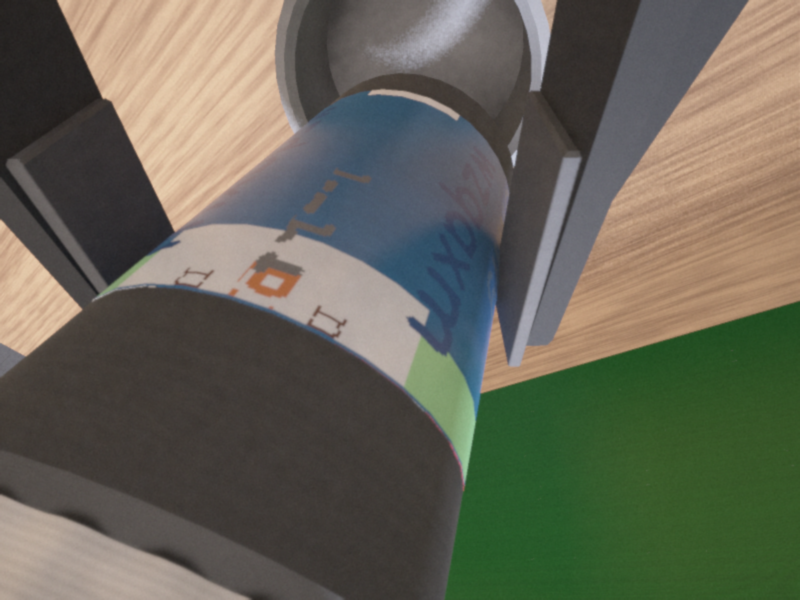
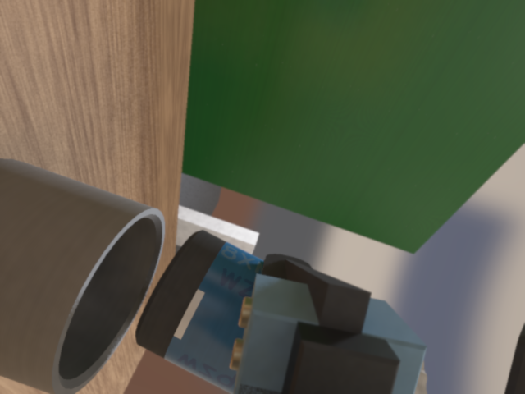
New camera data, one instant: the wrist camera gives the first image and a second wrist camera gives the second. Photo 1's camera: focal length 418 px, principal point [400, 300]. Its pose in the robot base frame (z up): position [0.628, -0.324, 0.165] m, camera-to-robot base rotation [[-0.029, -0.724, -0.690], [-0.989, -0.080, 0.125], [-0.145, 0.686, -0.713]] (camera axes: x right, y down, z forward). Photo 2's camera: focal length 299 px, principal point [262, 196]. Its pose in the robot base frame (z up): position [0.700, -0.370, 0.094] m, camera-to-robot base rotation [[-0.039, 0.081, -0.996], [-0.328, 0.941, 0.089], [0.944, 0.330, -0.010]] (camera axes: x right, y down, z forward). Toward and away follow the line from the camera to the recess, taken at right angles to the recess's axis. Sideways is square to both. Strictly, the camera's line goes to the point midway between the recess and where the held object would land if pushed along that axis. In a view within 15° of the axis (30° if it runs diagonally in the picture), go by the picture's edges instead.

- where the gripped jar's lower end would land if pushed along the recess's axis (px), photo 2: [144, 272]
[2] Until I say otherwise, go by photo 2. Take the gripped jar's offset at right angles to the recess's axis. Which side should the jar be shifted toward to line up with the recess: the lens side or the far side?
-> the lens side
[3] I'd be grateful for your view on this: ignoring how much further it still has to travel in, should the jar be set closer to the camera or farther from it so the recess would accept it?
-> closer
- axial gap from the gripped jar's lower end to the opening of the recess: 12 mm
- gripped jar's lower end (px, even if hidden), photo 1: [410, 182]
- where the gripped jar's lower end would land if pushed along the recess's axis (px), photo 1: [416, 162]
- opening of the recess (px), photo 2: [122, 293]
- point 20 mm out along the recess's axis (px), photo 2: [173, 311]
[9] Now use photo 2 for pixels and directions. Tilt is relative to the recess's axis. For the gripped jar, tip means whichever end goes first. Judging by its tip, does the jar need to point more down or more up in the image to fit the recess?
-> down
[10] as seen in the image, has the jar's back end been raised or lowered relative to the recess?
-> it's been lowered.
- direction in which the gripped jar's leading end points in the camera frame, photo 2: [-0.89, -0.45, 0.02]
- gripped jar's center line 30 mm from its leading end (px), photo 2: [231, 313]
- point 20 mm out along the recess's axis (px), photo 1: [395, 124]
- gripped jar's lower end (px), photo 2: [170, 281]
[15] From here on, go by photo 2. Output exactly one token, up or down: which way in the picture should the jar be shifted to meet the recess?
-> down
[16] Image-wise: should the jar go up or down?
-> Down
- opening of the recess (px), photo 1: [408, 92]
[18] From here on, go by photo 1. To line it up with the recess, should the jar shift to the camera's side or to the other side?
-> the camera's side
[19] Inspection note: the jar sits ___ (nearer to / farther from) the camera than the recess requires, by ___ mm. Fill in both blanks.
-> Farther from, 17 mm
